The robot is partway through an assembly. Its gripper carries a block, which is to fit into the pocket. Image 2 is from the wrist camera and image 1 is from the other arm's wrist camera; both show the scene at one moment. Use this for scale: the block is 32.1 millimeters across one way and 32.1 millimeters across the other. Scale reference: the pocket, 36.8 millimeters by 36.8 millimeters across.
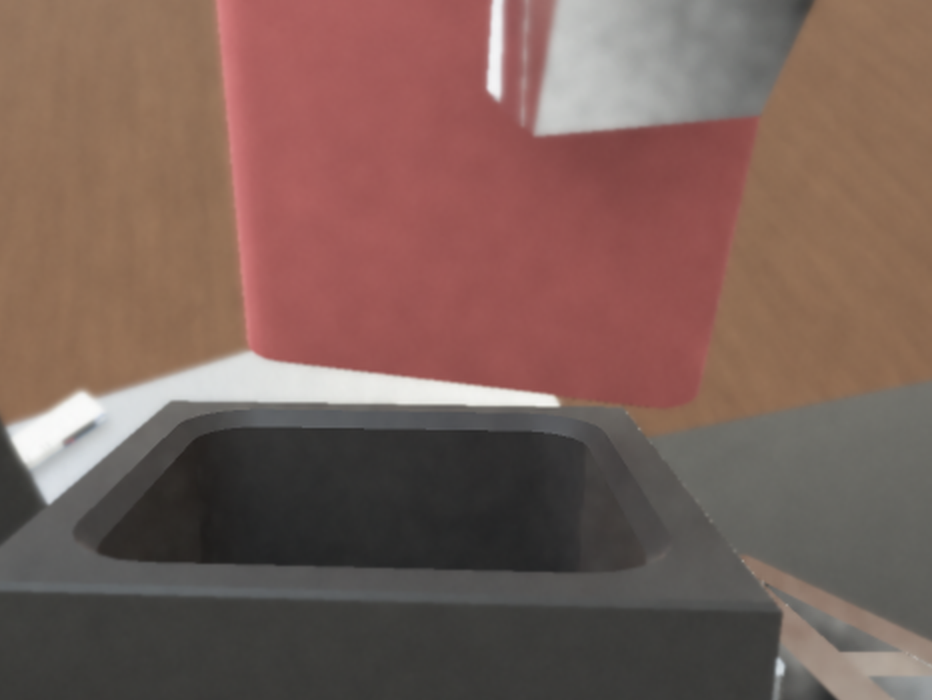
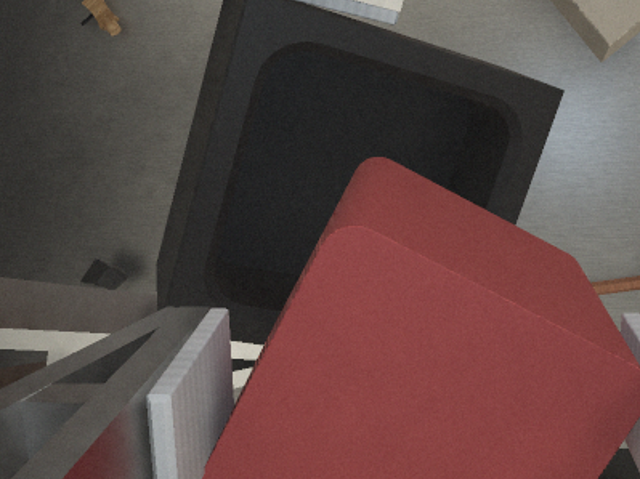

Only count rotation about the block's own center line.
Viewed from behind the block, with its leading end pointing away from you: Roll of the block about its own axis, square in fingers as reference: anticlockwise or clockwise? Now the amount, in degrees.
28° clockwise

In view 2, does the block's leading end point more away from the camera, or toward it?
away

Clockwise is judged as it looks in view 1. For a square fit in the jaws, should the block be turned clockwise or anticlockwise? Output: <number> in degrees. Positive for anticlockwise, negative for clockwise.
28
